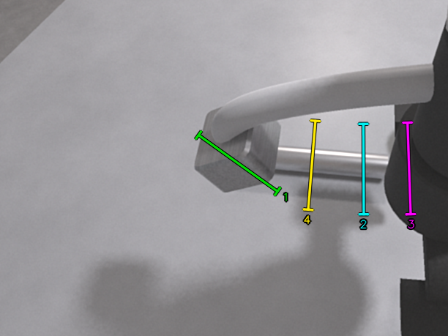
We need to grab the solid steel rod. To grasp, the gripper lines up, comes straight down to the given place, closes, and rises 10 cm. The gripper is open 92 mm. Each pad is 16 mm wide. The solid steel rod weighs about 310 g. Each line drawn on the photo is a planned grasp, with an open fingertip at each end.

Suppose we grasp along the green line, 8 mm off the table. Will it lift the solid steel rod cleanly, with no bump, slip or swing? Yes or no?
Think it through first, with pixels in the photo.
Open fingertips: (198, 135) and (277, 191)
Way in: clear.
The fingers overlap it by 12 mm from their tips.
They only catch its edge, so the first finger pushes it aside.
Answer: No
